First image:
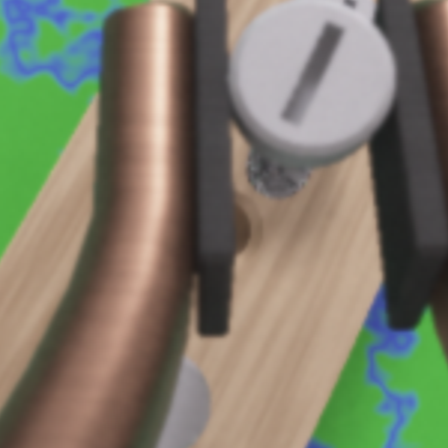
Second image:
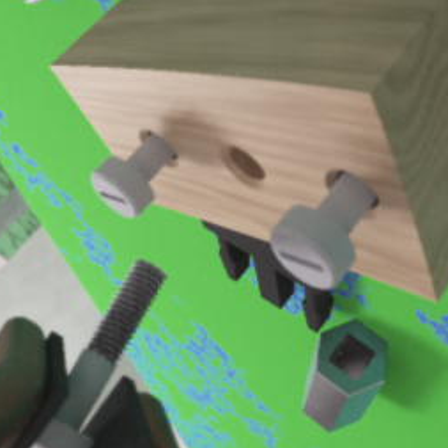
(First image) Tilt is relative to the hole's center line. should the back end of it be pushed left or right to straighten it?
right

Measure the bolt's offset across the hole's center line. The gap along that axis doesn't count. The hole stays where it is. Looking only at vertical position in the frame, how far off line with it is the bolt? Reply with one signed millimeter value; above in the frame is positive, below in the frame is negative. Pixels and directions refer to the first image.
+2.1 mm

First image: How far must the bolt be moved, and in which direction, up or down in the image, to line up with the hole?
2.1 mm down

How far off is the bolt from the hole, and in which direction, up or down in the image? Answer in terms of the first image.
2.1 mm up
